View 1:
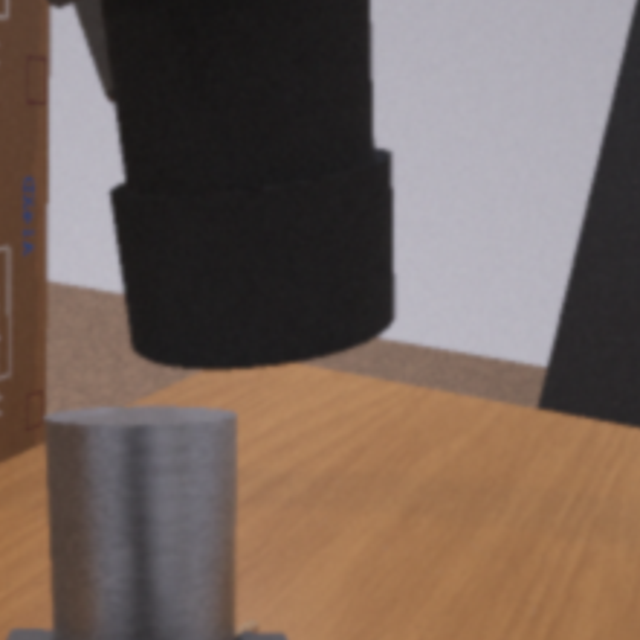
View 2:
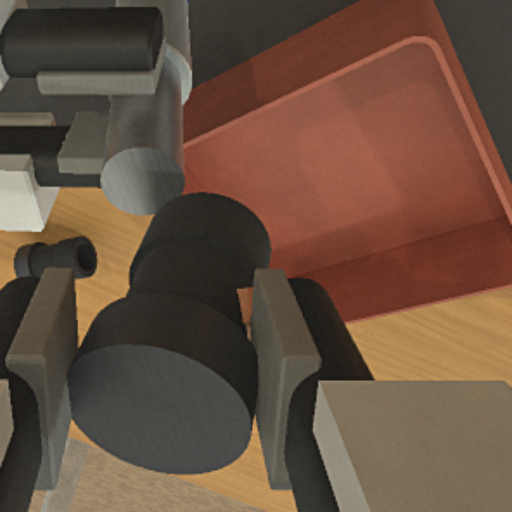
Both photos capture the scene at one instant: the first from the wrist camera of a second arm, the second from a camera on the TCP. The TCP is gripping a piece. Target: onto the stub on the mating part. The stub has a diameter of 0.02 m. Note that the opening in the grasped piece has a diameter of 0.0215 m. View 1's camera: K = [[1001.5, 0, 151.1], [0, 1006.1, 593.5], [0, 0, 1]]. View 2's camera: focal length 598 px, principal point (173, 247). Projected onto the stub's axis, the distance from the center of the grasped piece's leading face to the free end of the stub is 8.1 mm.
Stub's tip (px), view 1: (140, 415)
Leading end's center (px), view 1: (261, 329)
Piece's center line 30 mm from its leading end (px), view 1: (237, 33)
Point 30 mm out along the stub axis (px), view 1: (135, 96)
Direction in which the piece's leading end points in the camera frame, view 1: [0.13, 0.87, 0.48]
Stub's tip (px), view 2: (142, 183)
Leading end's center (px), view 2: (208, 245)
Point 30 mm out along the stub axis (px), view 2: (138, 272)
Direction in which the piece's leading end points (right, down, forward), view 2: [0.23, -0.58, 0.78]
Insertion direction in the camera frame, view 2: [-0.01, -0.68, 0.73]
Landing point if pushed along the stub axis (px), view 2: (207, 223)
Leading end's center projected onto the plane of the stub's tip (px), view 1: (260, 401)
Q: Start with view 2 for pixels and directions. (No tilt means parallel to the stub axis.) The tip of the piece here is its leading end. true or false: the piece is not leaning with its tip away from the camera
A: false
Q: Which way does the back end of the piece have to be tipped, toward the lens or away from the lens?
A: Away from the lens
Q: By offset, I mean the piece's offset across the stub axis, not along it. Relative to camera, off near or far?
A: Far
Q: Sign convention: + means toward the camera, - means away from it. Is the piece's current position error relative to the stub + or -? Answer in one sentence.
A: The error is -.
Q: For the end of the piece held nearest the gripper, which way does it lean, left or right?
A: left
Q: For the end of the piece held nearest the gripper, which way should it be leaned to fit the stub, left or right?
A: right
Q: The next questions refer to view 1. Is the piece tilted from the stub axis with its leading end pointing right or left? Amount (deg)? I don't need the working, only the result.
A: Right, 6.3 degrees
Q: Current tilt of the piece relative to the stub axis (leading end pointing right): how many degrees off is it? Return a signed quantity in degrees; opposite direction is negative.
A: 6.3
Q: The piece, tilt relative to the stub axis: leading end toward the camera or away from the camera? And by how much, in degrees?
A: Away, 13.7 degrees
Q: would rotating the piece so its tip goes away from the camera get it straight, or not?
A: no
